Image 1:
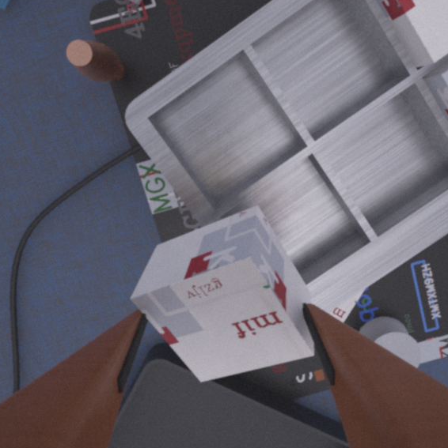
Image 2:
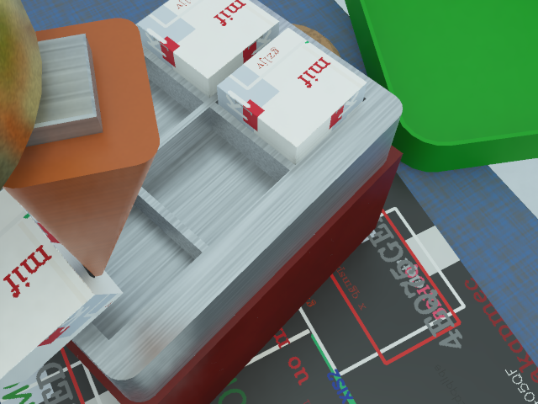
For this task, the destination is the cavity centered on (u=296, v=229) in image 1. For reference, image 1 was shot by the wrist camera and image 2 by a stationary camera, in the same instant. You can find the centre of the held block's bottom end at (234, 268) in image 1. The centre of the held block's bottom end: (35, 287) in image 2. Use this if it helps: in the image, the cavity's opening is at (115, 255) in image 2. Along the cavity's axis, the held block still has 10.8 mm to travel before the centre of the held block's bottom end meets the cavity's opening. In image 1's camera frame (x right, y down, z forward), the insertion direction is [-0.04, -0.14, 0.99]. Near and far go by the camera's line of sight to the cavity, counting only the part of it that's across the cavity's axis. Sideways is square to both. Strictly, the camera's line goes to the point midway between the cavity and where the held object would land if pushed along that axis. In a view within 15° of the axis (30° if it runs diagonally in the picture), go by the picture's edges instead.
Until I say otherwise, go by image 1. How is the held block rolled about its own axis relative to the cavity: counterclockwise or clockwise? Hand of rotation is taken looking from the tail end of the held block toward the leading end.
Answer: Clockwise
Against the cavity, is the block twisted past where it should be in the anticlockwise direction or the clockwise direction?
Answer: clockwise
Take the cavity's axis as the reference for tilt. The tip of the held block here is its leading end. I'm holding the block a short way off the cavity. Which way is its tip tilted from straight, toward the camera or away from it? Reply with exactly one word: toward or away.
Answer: toward
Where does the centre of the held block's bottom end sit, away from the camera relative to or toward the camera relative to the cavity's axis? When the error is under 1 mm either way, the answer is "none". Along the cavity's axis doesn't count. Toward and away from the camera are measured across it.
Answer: Away
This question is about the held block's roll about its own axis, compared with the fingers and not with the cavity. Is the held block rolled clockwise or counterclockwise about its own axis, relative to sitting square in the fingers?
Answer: Counterclockwise
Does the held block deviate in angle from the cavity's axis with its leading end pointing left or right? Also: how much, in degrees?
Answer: Right, 16°
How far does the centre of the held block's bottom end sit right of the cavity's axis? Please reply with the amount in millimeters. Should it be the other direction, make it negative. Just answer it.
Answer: -27.3
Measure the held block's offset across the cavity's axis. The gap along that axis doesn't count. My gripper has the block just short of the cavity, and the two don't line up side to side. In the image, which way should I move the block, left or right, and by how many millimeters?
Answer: Right, 27.3 mm
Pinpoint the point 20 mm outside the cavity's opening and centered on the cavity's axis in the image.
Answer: (308, 246)
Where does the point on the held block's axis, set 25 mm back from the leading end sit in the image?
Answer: (223, 324)
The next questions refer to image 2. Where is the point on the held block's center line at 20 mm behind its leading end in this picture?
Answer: (5, 288)
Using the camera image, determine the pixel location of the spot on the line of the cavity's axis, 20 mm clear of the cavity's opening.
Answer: (103, 230)
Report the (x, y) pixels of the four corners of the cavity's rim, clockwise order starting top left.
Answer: (28, 257), (121, 180), (202, 252), (108, 340)
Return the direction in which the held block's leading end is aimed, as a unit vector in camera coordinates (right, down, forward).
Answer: [0.09, 0.12, 0.99]
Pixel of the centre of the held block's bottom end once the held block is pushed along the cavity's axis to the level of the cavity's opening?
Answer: (45, 298)
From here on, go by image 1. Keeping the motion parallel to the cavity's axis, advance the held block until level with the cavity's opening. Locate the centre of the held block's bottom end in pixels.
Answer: (232, 258)
